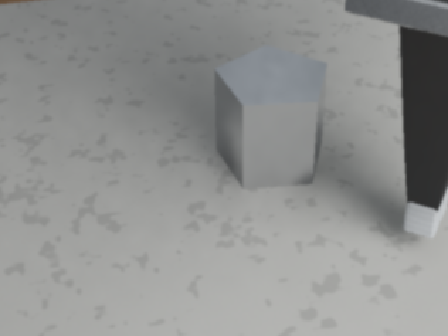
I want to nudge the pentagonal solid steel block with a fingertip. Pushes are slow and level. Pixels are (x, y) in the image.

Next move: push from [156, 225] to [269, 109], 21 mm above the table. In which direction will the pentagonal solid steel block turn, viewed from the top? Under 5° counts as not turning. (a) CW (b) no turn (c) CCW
b
